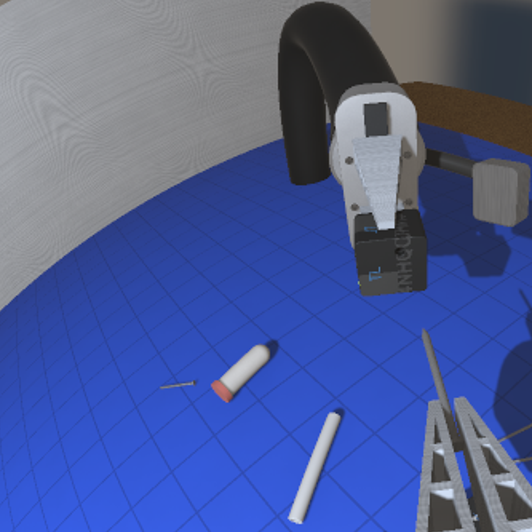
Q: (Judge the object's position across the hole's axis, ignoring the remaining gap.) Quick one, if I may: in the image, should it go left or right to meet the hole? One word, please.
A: left
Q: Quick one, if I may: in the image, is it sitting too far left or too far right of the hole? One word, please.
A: right
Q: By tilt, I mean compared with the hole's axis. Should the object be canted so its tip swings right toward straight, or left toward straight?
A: Right
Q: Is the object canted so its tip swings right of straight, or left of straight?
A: Left
